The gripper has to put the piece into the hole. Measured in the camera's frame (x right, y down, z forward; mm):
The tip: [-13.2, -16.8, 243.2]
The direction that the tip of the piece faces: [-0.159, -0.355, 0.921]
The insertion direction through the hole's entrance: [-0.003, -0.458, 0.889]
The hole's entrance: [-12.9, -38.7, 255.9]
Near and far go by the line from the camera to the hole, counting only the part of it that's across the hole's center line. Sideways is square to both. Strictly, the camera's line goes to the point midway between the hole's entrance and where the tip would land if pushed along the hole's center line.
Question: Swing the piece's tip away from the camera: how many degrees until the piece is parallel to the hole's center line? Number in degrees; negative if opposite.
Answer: -7.4

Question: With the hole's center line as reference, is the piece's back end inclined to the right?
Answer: yes

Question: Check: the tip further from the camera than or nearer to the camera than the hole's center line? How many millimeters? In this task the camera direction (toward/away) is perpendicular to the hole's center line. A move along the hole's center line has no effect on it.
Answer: 13.6 mm further
